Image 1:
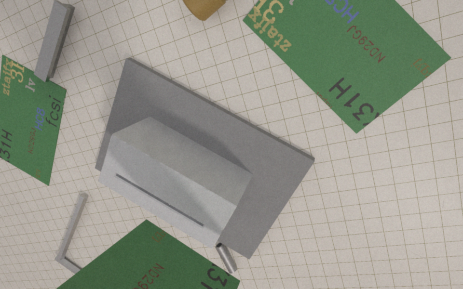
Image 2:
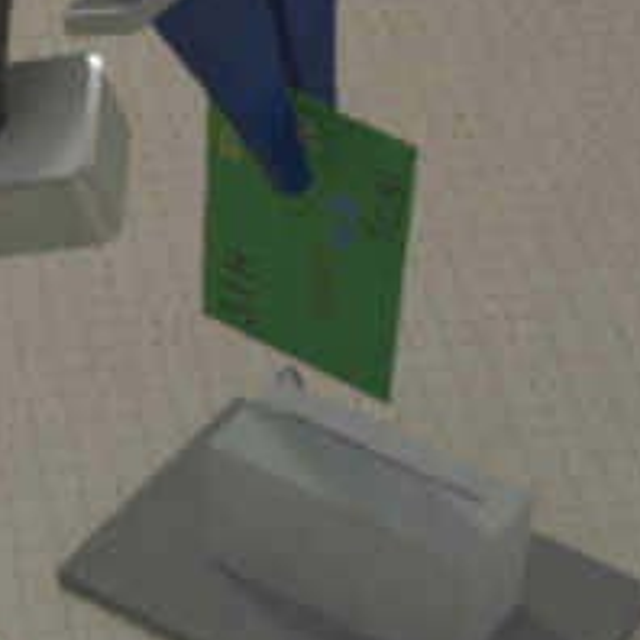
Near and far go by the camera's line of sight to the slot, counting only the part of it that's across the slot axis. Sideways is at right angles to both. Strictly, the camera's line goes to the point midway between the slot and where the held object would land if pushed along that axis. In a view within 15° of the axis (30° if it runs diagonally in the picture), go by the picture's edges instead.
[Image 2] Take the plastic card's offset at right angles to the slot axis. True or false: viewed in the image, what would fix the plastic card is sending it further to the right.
True
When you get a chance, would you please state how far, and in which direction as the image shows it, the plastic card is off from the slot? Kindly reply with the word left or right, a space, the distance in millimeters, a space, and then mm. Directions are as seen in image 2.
left 24 mm
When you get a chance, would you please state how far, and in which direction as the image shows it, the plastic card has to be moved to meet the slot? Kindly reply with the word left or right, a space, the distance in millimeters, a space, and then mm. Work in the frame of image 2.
right 24 mm
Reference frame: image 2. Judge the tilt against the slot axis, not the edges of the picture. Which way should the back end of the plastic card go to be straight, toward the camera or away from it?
Away from the camera, by 9.0°.
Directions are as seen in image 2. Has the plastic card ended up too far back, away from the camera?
Yes
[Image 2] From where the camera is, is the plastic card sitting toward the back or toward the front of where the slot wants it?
back
